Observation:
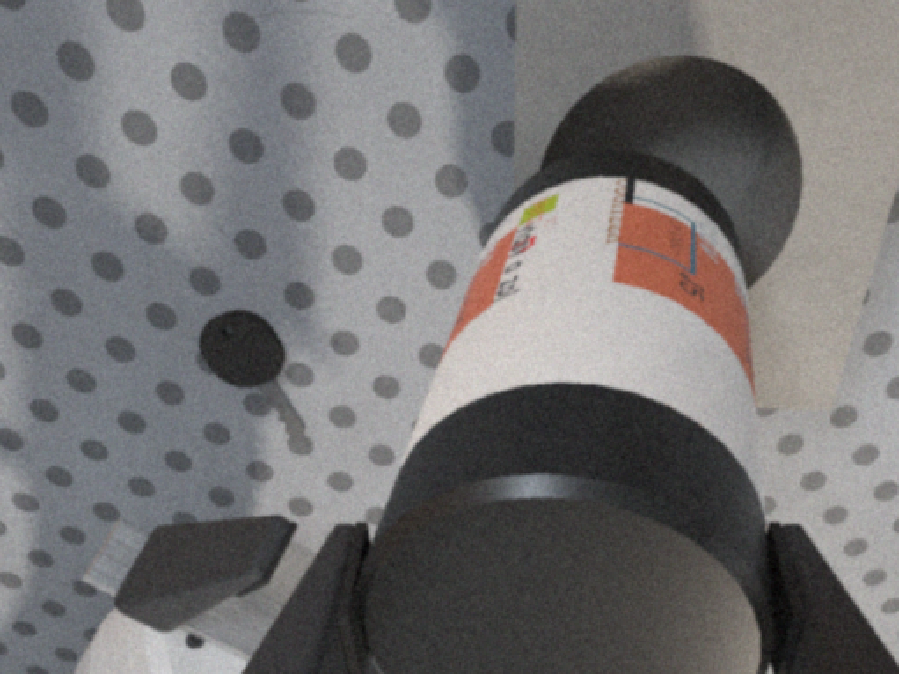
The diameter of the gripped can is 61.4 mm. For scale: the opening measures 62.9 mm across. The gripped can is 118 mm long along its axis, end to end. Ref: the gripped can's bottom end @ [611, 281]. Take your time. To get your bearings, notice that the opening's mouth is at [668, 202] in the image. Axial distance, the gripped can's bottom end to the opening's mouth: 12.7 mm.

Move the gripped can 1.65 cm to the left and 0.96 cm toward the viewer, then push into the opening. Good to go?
Not yet. That move goes the wrong way. Tilt the gripped can's back end 7° to the right and 2° away from the viewer, pivoting on its leading end. Shift the gripped can 1.65 cm to the right and 0.96 cm toward the viewer. Then guide it straight in.
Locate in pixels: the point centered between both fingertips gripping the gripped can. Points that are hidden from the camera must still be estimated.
[567, 556]
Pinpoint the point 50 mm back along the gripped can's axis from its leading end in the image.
[595, 397]
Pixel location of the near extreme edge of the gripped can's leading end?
[584, 159]
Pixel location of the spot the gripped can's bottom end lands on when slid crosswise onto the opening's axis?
[674, 225]
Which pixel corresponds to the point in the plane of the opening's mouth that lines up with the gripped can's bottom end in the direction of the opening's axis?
[608, 257]
